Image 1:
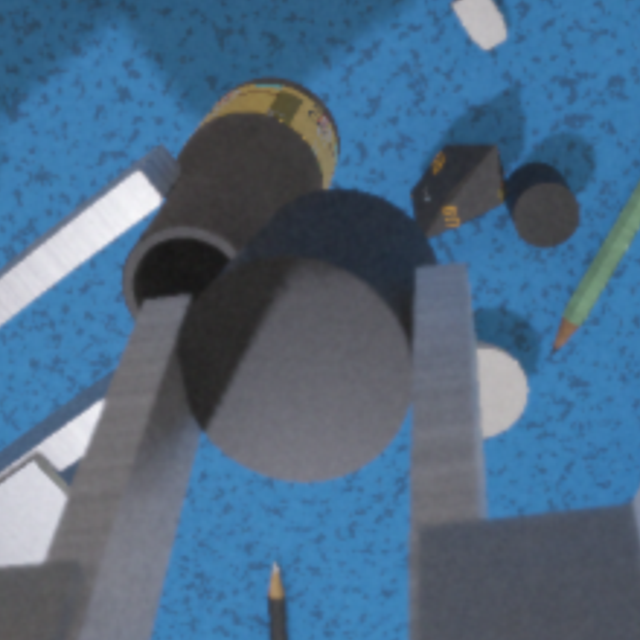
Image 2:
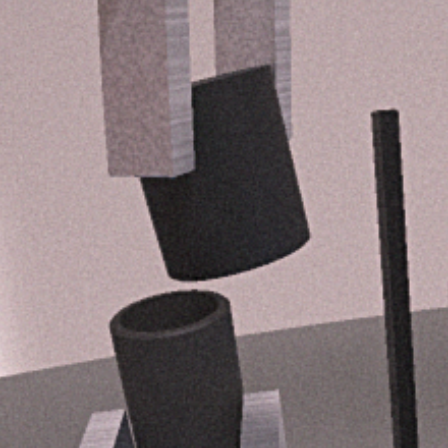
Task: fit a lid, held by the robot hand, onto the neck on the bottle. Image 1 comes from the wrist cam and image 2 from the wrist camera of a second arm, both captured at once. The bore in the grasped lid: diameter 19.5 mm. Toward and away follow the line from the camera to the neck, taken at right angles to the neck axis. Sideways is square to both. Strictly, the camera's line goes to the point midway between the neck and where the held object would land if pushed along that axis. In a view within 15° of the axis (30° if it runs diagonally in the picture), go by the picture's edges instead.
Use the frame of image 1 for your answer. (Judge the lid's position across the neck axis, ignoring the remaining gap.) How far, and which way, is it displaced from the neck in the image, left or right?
16.9 mm right
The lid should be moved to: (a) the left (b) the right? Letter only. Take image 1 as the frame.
a
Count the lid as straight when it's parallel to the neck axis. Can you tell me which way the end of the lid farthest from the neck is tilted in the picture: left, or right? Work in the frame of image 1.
Left
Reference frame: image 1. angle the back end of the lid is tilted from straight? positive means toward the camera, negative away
+6°
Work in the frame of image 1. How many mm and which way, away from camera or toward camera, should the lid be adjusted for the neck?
10.0 mm away from the camera.
